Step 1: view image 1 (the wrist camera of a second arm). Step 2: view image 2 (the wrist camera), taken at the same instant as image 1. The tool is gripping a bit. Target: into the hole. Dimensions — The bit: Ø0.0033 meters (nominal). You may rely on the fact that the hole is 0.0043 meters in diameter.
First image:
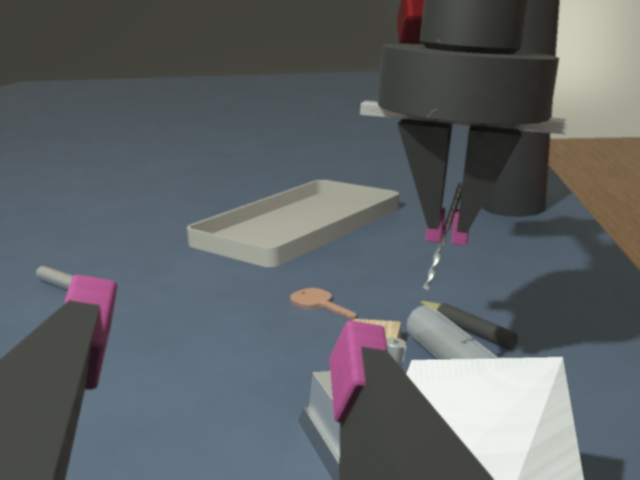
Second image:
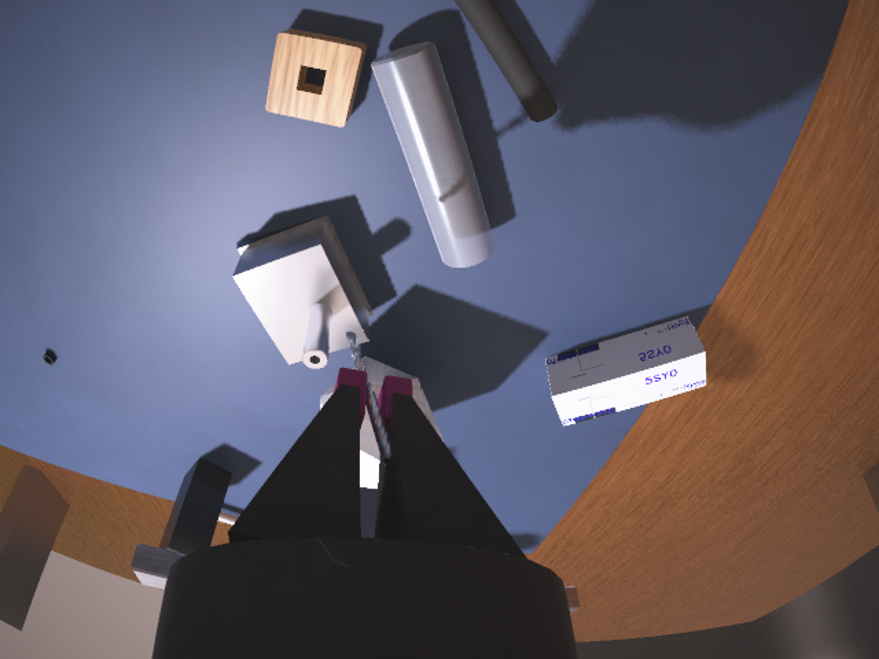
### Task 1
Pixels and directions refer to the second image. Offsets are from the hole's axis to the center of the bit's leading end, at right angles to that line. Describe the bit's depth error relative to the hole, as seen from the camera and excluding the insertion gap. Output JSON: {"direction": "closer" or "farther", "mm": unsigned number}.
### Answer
{"direction": "closer", "mm": 29.7}
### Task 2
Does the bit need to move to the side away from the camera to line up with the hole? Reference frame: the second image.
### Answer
Yes
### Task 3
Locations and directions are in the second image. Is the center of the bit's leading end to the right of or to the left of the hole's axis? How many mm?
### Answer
Right, 11.8 mm
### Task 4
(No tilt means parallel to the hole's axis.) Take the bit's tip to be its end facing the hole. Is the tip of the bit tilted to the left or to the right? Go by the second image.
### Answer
The tip is tilted to the left.
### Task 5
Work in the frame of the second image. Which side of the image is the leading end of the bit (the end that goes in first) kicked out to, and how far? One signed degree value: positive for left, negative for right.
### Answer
10°
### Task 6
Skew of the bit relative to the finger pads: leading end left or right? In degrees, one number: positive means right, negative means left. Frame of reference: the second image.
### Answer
-11
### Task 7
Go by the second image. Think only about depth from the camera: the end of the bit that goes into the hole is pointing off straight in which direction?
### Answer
Away from the camera
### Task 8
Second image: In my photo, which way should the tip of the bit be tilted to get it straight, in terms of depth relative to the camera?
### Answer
Toward the camera
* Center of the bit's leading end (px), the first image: (426, 288)
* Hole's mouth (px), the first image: (395, 341)
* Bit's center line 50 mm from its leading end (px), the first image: (458, 193)
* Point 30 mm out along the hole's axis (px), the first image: (404, 282)
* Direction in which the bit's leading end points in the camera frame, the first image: [-0.29, 0.94, 0.16]
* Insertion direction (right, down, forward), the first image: [-0.11, 0.95, 0.28]
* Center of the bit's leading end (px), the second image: (350, 333)
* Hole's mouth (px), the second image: (314, 359)
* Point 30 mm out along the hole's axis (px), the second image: (308, 419)
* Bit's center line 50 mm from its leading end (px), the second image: (384, 444)
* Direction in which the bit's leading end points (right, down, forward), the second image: [-0.29, -0.53, 0.79]
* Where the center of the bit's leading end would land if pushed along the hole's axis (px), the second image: (352, 300)
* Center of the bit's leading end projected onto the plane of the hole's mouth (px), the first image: (420, 322)
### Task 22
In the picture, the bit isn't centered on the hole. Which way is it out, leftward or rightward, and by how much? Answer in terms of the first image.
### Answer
Rightward, 10.7 mm
